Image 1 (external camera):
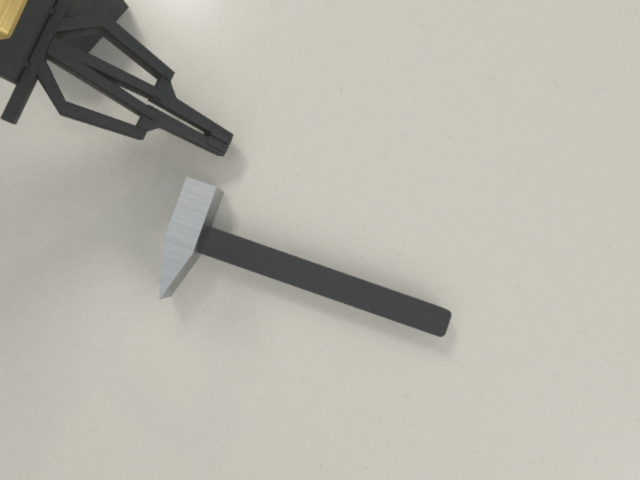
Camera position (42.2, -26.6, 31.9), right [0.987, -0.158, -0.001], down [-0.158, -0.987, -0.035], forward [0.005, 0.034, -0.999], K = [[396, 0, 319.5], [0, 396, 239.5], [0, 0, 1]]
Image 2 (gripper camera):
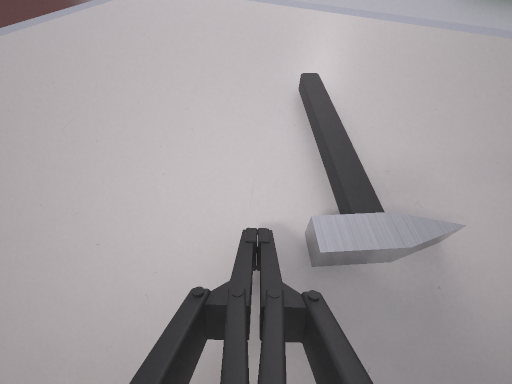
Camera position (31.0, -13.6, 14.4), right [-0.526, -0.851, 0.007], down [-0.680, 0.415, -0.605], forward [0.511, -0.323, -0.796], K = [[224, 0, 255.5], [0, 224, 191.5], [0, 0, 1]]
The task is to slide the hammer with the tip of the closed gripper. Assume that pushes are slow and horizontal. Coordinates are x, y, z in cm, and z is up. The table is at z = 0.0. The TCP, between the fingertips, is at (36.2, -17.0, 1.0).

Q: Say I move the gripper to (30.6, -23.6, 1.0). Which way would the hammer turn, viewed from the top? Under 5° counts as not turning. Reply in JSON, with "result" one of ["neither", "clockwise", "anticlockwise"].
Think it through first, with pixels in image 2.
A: The push goes from (257, 241) to (396, 261).
In image 2, it goes mostly right.
The center of mass is at (362, 220).
The push's line passes below the center of mass.
Pushing right, below the center of mass, turns it counterclockwise.
Answer: {"result": "anticlockwise"}
